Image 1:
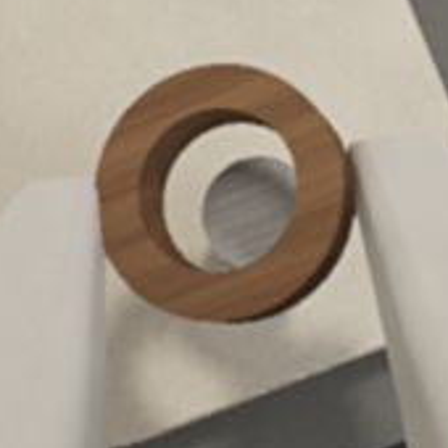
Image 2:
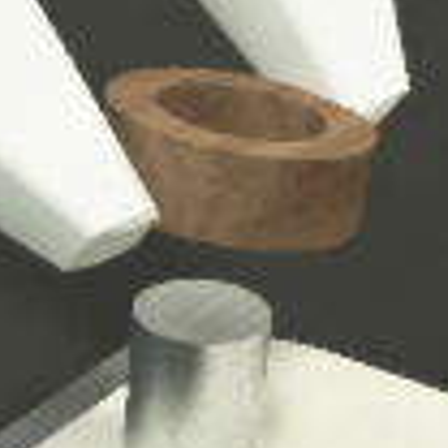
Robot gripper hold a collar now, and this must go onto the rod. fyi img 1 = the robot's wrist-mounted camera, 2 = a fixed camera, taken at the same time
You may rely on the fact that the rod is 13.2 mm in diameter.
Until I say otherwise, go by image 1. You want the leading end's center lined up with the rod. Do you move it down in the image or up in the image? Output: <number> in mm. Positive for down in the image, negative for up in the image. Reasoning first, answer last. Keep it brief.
Leading end at (237, 199), rod at (258, 212)
Gap along the axis ≈ 10.8 mm
Pushed straight on, it lands at (244, 214)
Its miss has a component of 2.5 px down in the image
Scale that way ≈ 8.76 px/mm
Offset = 2.5 / 8.76 = 0.3 mm
Answer: -0.3
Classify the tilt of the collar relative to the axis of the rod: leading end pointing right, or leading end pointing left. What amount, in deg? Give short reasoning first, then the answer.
Leading end at (237, 199)
10 mm back along its center line: (213, 187)
If it were straight, that would be at (230, 183)
The difference has a component of 16.8 px left
At about 10.16 px/mm, that's 16.8 / 10.16 = 1.7 mm
Its top leans asin(1.7 / 10) = 10° that way, so its leading end points right
Answer: Right, 10°
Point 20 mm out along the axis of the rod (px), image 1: (247, 181)
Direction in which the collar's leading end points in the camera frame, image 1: [0.17, 0.28, 0.94]
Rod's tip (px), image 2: (202, 311)
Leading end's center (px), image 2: (223, 204)
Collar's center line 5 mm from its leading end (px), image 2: (233, 153)
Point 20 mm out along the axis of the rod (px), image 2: (219, 118)
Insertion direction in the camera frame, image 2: [-0.02, 0.85, 0.53]
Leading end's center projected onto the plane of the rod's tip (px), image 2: (214, 306)
